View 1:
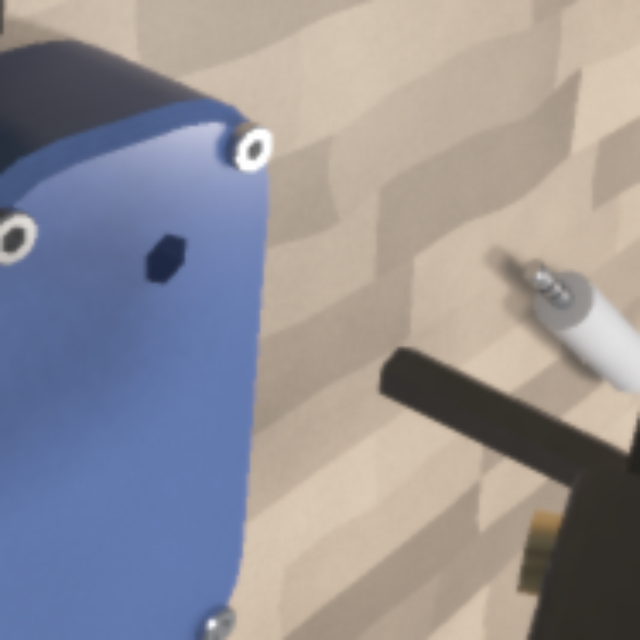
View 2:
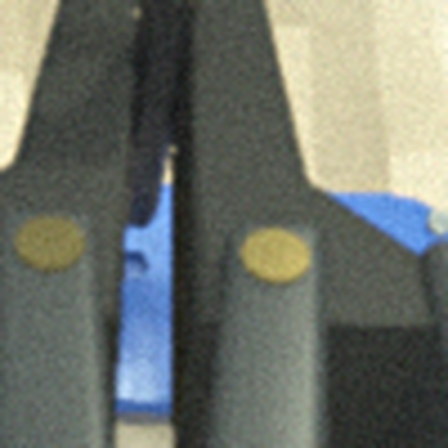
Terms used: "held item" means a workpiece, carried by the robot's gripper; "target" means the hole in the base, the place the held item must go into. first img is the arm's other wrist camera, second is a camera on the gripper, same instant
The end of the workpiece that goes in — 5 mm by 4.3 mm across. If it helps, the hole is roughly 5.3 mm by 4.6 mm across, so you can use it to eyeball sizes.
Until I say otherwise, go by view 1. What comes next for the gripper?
It's lined up and straight, so push it straight in.
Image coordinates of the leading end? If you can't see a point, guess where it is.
(394, 369)
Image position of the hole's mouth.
(165, 259)
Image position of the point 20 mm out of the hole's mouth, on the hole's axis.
(342, 345)
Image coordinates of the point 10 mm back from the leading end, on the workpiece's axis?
(490, 416)
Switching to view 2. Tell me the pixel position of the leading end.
(138, 212)
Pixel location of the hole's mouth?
(132, 264)
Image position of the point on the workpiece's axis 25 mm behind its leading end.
(149, 140)
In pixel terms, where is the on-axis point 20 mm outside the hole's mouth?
(137, 225)
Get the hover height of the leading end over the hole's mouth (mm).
26 mm
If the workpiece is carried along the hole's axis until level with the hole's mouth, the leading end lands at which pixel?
(132, 264)
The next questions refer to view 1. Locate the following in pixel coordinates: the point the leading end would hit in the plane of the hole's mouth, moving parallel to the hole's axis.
(166, 258)
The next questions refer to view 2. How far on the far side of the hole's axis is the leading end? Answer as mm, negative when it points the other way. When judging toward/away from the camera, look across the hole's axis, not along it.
0
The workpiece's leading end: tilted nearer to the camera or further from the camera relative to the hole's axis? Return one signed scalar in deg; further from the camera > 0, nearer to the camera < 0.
0
